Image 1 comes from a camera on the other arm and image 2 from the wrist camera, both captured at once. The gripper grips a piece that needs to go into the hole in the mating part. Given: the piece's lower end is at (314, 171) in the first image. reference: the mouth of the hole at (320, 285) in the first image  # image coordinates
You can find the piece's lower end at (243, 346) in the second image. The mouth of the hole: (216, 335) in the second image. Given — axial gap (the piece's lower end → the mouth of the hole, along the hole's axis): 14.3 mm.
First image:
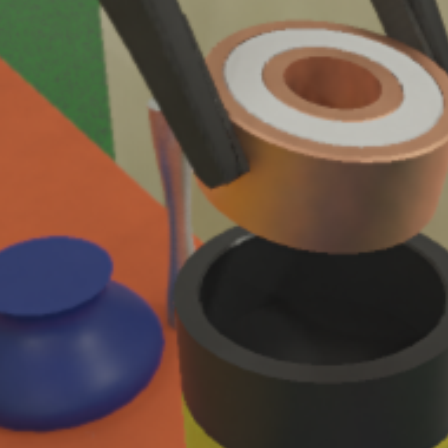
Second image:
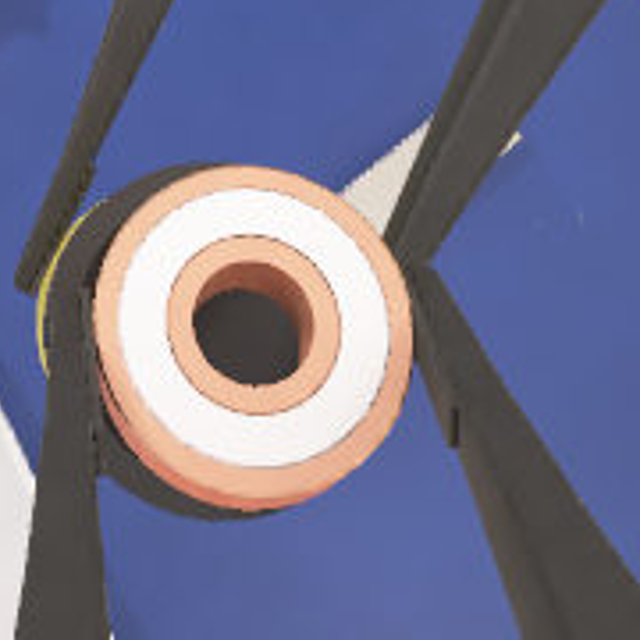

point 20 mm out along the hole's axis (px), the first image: (318, 122)
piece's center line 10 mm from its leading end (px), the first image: (330, 90)
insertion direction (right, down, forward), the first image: [0.07, 0.90, 0.42]
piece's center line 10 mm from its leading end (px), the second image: (252, 324)
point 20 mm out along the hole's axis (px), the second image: (248, 345)
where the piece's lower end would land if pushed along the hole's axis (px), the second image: (220, 339)
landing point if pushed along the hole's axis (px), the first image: (315, 285)
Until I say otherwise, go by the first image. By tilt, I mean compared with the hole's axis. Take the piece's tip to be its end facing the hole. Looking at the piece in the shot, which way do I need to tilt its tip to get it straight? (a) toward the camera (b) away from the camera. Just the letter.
a
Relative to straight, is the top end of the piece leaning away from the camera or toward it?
It leans 8 degrees toward the camera.
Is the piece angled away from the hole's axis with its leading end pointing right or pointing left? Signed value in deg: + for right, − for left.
-10
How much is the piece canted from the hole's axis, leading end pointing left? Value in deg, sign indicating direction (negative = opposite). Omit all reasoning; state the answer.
10
